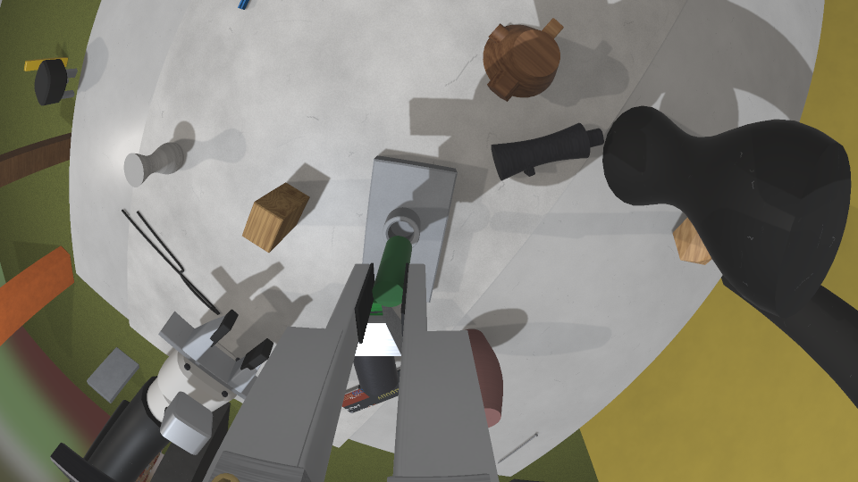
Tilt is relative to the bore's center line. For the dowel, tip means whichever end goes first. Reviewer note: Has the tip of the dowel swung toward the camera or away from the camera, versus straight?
The tip has swung 6.0° toward the camera.

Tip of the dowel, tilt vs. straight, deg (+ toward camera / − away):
6.0°

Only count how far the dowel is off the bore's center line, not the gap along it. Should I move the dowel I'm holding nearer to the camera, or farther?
I should move it nearer.

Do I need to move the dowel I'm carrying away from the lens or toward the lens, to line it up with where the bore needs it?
I need to move it toward the lens.
